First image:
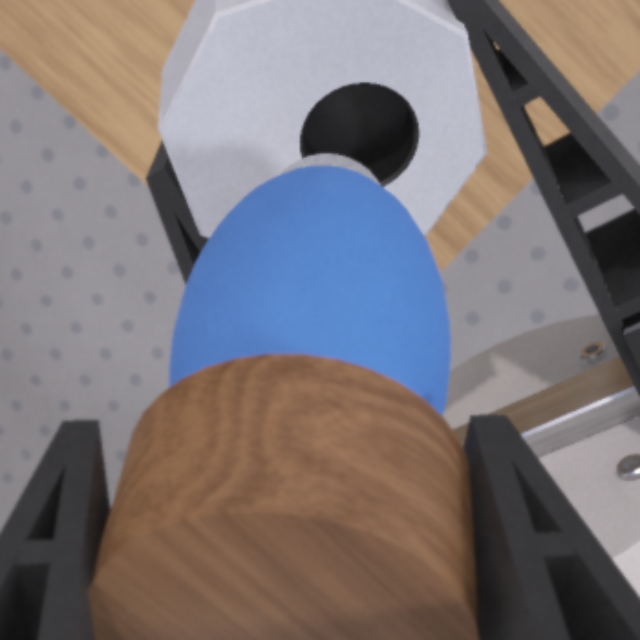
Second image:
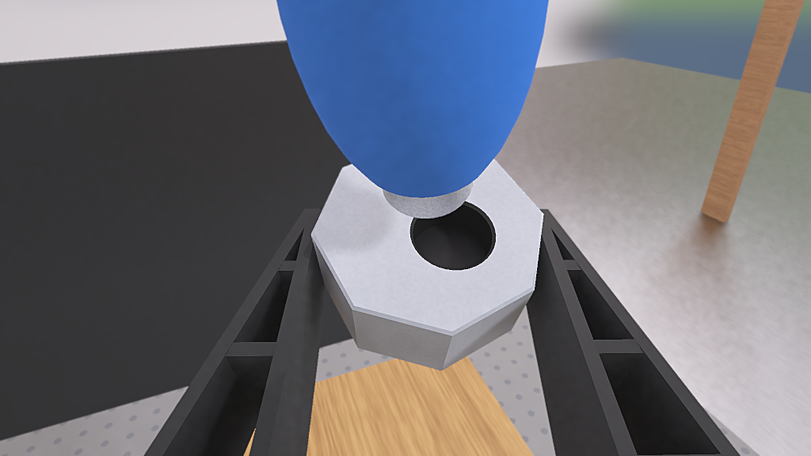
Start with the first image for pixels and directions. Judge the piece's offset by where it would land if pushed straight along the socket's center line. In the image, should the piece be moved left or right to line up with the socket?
Right
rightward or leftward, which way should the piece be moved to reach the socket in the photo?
rightward
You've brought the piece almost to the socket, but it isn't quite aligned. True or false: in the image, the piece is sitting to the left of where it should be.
True
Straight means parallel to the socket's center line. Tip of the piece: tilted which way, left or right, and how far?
8° to the right
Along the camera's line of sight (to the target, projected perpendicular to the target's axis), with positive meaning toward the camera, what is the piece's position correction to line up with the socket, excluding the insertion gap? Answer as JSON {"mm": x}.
{"mm": 1.1}
